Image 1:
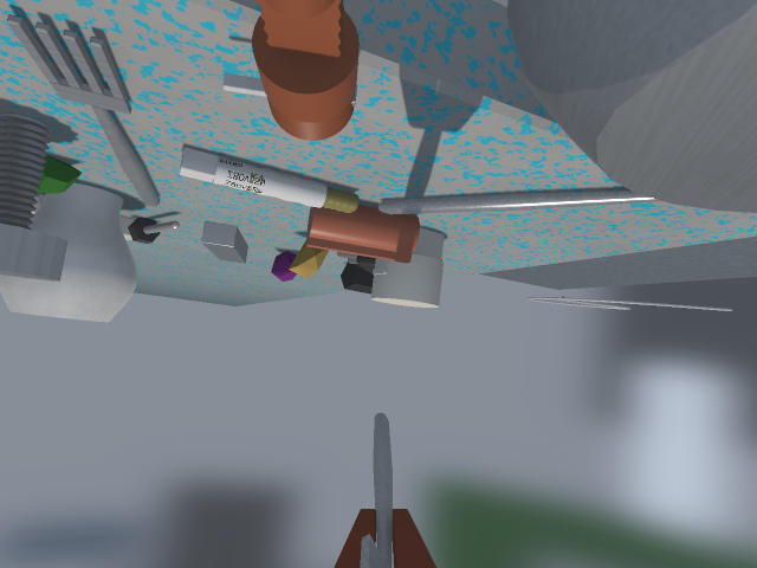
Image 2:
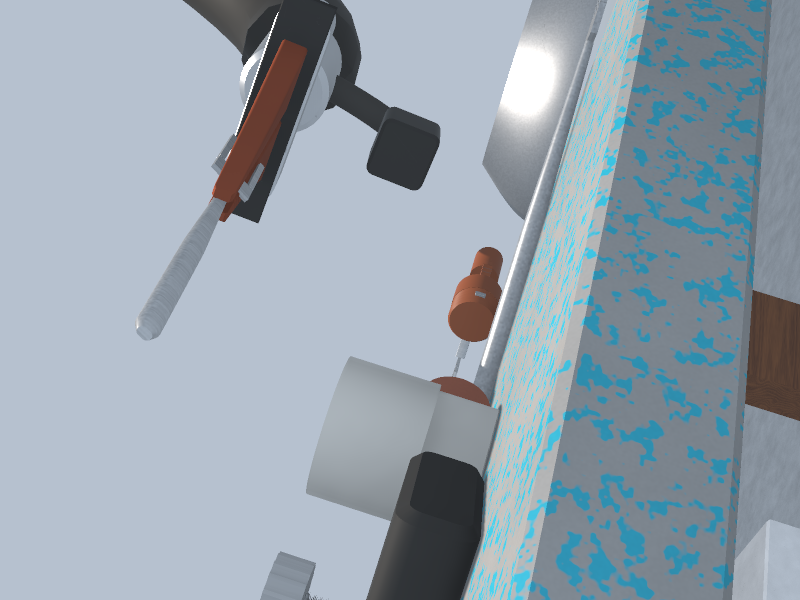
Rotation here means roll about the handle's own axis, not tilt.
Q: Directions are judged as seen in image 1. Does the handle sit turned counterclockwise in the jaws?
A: Yes
